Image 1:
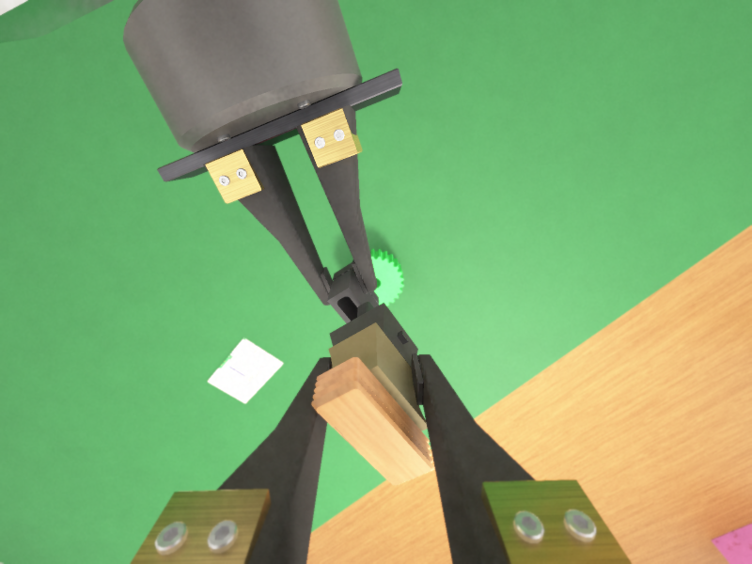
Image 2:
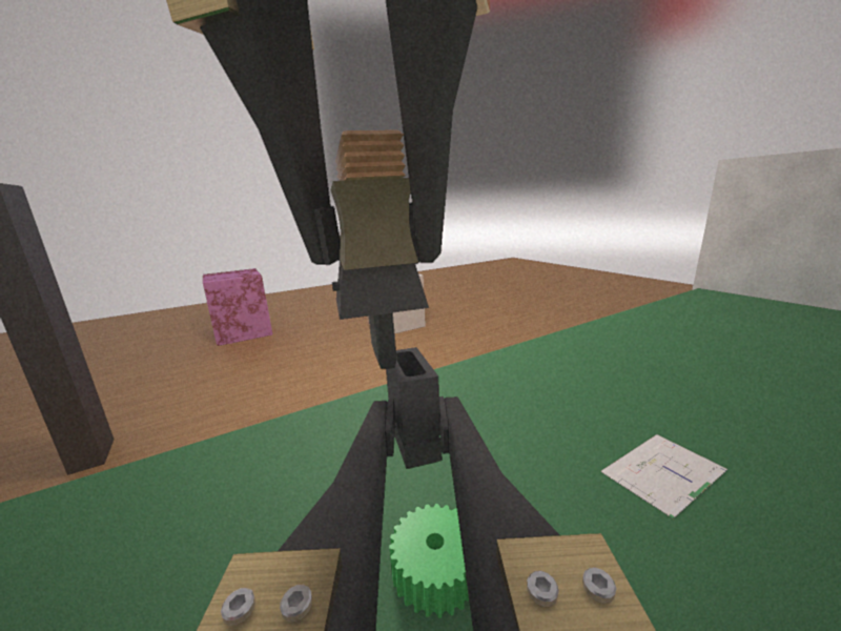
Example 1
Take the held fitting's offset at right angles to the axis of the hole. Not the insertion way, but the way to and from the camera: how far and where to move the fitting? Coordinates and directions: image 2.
5 mm closer to the camera

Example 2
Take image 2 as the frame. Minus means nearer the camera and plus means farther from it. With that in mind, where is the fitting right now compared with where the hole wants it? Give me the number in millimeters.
+5 mm

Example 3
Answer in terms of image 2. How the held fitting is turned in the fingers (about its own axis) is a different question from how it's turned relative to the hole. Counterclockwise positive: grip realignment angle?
-31.4°

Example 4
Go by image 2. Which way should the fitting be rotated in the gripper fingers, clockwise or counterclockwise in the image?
Clockwise

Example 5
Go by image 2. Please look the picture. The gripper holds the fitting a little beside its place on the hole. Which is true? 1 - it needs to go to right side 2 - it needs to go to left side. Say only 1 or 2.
1

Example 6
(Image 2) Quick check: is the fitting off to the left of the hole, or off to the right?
It's off to the left.
